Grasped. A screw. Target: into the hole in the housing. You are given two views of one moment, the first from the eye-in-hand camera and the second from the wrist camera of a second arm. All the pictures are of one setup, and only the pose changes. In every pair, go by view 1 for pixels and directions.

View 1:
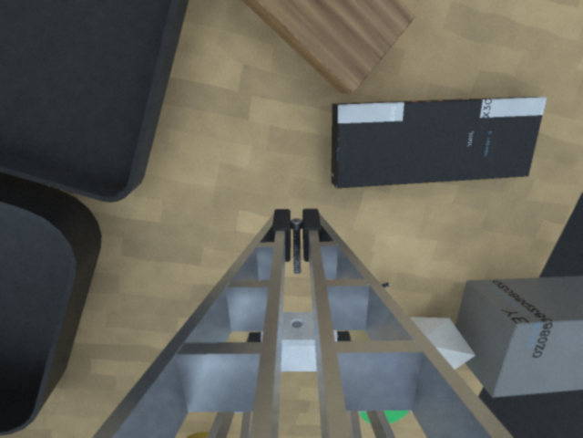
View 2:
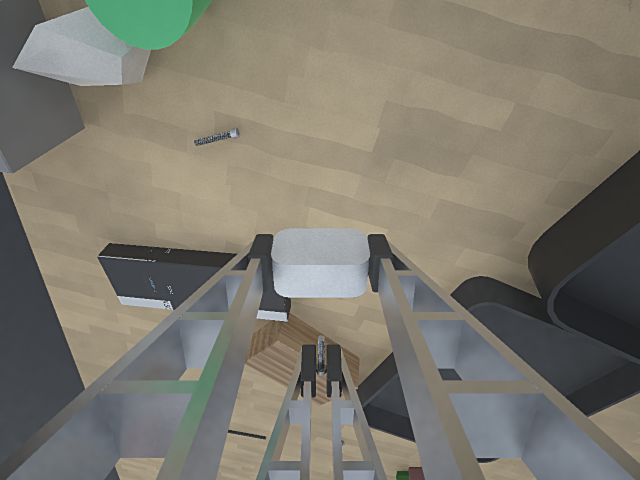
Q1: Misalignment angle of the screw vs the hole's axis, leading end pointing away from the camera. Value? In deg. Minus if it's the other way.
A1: 0

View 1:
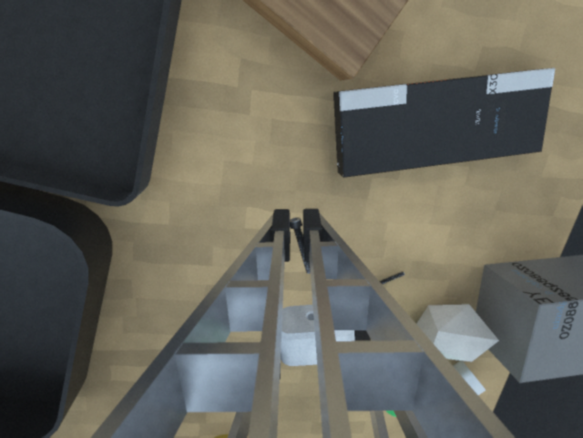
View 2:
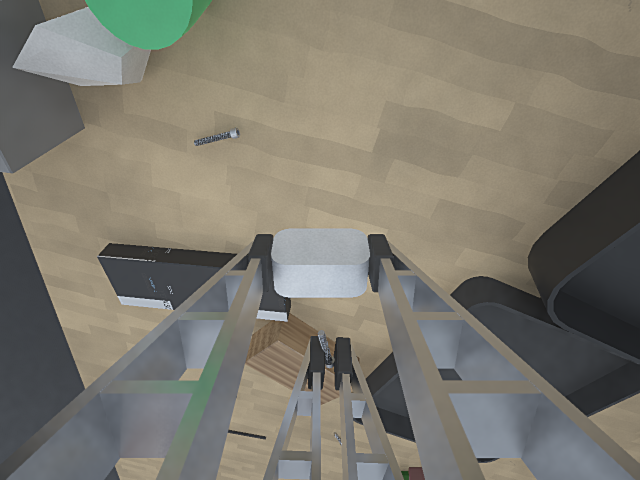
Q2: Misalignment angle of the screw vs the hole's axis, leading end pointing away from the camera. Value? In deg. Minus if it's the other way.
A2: -4

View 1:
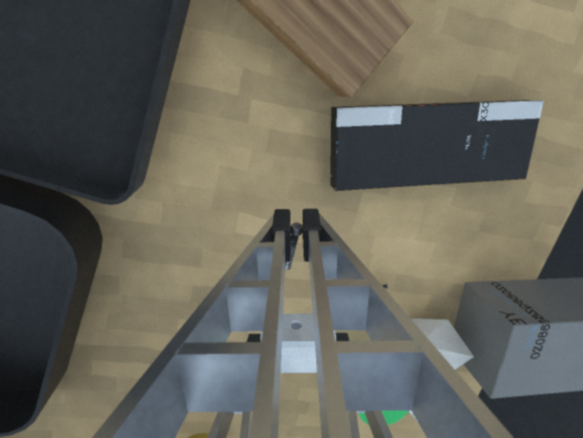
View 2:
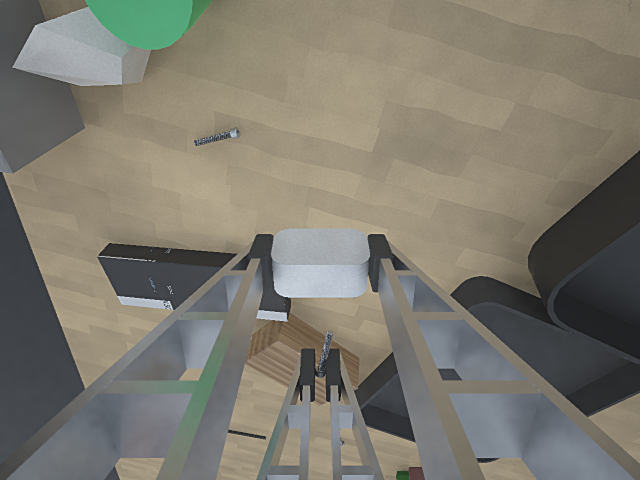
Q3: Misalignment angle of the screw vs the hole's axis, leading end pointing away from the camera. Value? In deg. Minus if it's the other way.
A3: +15

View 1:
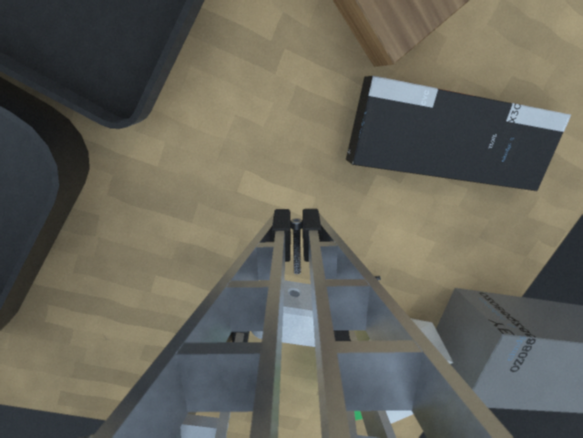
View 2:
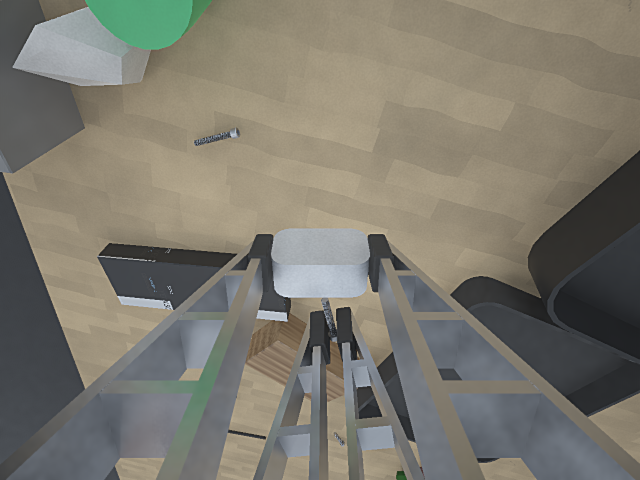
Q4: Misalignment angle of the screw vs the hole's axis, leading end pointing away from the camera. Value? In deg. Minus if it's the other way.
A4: +2

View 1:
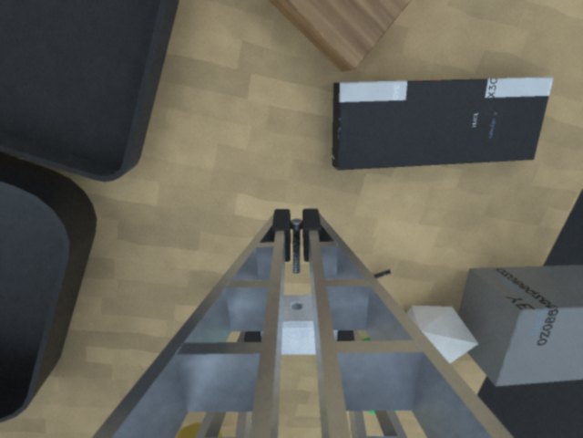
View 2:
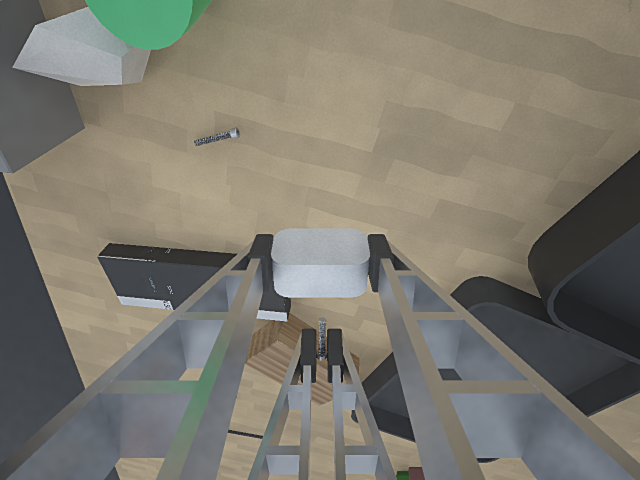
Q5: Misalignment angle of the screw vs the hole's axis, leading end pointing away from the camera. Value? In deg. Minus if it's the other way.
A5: +1

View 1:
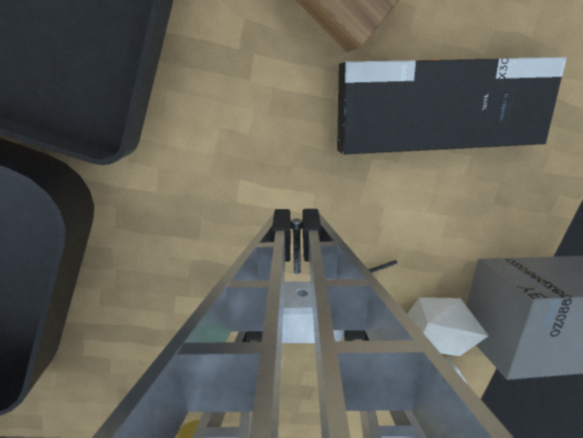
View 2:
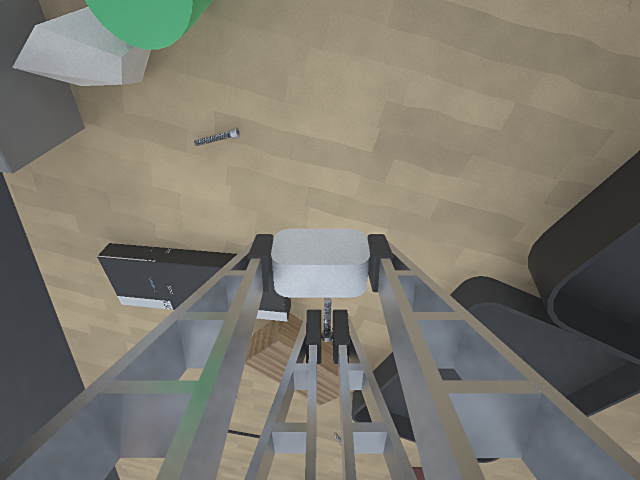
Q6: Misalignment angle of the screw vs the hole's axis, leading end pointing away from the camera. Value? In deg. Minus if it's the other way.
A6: 0
